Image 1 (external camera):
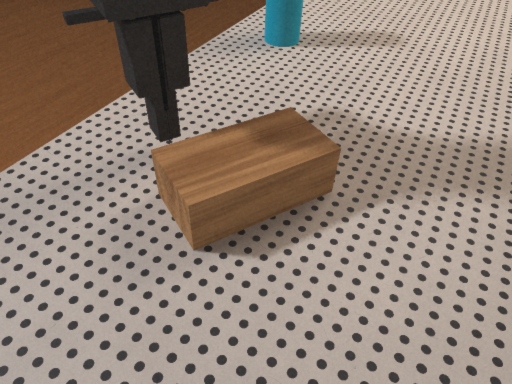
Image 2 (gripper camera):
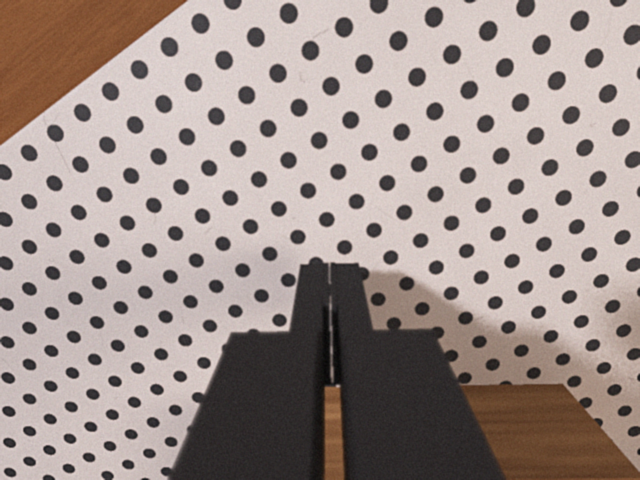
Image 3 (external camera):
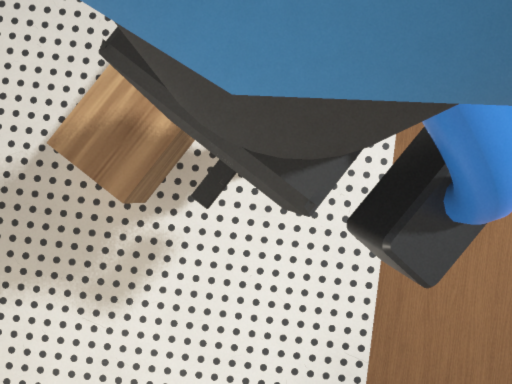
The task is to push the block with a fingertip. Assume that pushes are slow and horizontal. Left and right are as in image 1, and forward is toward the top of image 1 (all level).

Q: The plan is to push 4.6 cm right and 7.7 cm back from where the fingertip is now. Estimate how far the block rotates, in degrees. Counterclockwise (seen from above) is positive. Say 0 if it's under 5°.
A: 39
